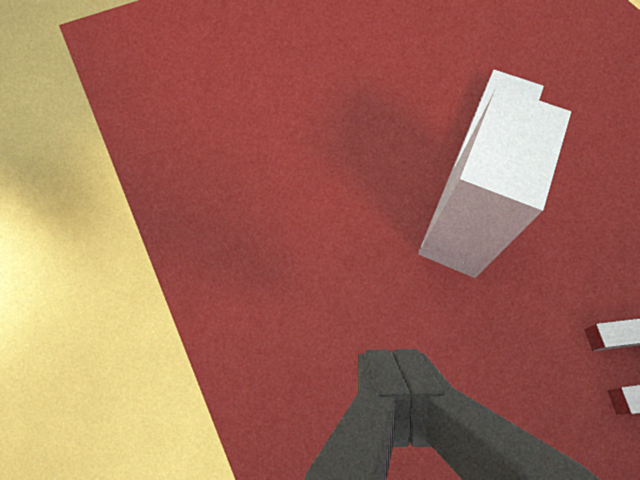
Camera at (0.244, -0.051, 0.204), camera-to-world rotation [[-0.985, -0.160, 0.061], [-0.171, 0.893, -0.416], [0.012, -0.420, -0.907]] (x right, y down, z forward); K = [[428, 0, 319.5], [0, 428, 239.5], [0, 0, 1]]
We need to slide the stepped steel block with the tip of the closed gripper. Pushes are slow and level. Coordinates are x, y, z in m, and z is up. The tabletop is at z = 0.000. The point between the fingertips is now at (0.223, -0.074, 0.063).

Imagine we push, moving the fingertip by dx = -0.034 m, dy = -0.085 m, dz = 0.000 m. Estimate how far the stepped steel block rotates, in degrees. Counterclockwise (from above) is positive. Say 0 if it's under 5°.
0
